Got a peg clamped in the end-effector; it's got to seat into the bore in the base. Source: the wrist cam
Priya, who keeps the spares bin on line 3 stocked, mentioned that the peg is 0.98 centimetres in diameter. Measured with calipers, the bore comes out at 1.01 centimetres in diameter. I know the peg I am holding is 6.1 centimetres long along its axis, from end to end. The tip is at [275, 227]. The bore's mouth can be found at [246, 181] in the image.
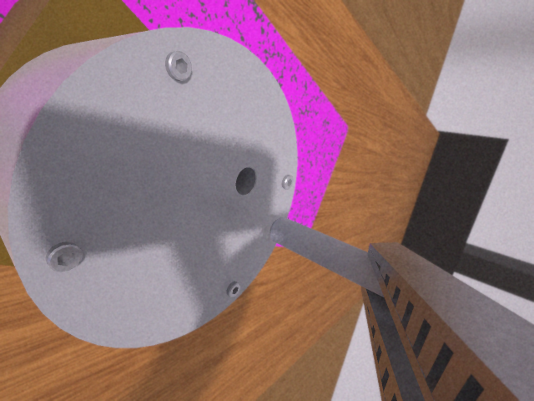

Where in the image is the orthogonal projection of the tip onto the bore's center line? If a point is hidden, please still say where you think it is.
[269, 189]

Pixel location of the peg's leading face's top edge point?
[278, 219]

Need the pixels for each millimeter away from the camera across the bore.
1.9

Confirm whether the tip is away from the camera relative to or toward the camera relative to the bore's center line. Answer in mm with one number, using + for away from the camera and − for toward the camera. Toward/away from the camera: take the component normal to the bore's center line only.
+13

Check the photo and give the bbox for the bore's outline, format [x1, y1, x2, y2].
[236, 167, 256, 195]

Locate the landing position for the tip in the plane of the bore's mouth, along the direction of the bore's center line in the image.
[255, 218]

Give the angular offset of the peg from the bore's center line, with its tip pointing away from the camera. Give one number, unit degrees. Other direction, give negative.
+1.3

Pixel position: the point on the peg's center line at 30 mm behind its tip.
[351, 262]

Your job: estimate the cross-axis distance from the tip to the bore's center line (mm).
17 mm

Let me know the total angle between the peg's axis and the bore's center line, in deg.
1.4°
